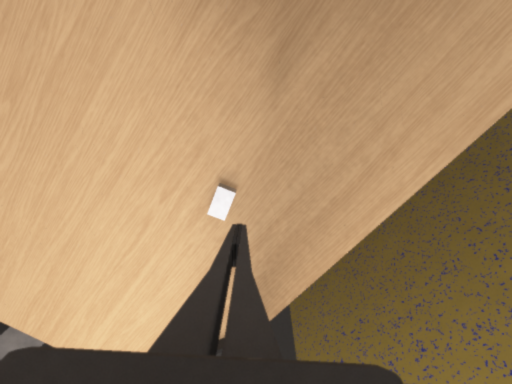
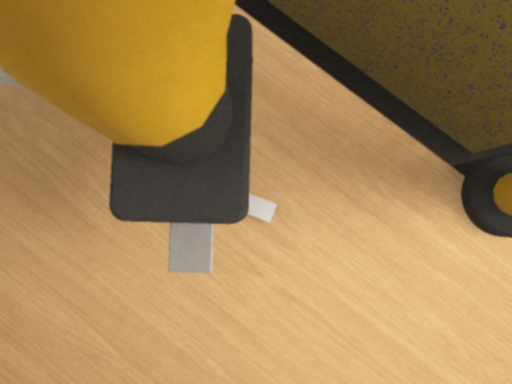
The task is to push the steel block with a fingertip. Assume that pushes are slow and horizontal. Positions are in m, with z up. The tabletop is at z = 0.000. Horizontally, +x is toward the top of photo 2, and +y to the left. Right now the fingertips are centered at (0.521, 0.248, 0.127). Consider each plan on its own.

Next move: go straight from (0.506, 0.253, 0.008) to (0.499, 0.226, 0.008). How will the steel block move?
It slides, and turns clockwise by about 10° (seen from above).

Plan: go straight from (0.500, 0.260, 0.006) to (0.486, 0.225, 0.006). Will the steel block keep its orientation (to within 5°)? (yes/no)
no

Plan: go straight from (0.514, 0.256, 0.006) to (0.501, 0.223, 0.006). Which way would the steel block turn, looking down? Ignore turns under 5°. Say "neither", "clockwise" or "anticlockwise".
clockwise
